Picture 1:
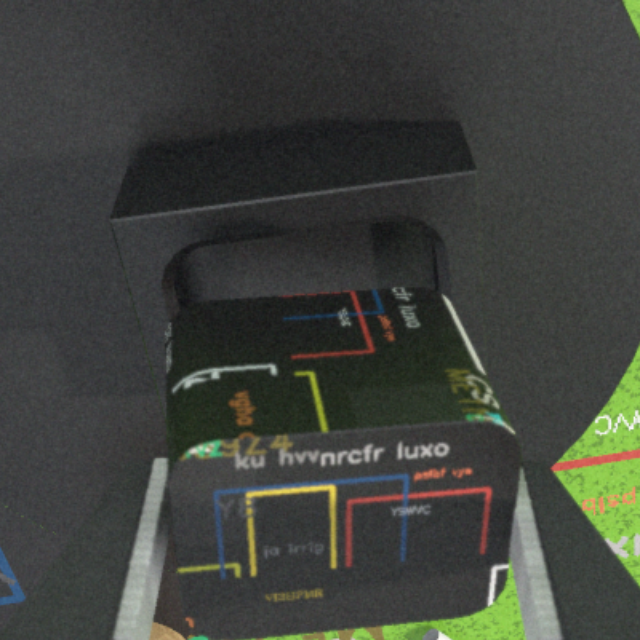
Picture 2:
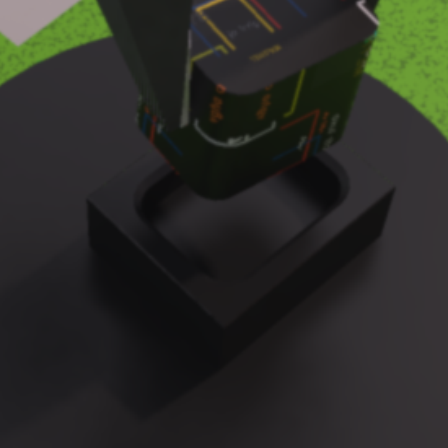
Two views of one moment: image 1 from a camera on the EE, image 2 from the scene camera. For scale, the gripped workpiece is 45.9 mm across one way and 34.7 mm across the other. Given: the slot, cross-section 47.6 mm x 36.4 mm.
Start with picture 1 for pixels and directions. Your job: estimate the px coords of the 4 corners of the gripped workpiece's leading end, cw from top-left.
(160, 303), (458, 283), (445, 463), (180, 486)

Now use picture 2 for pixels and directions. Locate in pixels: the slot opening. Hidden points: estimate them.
(242, 191)

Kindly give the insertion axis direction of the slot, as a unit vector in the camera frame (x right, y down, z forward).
[-0.02, 0.51, 0.86]

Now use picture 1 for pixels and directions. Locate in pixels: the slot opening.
(313, 328)

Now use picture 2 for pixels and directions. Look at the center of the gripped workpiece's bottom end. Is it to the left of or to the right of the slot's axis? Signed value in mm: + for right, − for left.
-3

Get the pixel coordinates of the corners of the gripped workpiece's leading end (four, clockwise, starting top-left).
(124, 113), (270, 45), (355, 134), (208, 210)

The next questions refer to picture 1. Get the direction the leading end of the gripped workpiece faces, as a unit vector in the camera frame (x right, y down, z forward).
[-0.14, -0.58, 0.80]

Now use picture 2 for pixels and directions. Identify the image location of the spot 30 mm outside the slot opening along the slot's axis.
(251, 123)

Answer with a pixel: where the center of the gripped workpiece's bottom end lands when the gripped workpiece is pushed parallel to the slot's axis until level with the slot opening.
(233, 182)

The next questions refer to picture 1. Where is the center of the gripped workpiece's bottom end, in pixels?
(313, 389)

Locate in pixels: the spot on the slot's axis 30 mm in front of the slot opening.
(315, 420)

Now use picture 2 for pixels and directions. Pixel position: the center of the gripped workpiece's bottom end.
(240, 123)

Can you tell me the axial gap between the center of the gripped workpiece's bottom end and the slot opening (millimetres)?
26 mm

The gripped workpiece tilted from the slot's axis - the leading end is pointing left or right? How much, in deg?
left, 4.2 degrees

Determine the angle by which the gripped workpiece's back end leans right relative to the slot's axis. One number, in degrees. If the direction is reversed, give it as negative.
4.2

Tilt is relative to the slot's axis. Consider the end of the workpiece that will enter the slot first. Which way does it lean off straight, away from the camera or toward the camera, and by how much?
Toward the camera, 4.9°

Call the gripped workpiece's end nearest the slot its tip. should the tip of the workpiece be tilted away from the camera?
yes

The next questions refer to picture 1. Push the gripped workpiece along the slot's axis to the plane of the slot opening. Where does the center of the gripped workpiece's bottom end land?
(311, 312)

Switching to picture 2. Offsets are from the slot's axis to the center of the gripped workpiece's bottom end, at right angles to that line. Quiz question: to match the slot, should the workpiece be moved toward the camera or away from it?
Toward it

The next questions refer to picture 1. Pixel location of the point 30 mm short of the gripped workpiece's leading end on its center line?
(339, 502)

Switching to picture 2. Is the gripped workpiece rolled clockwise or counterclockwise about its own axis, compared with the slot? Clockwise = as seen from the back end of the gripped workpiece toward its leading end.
clockwise

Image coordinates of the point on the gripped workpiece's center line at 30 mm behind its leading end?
(260, 38)
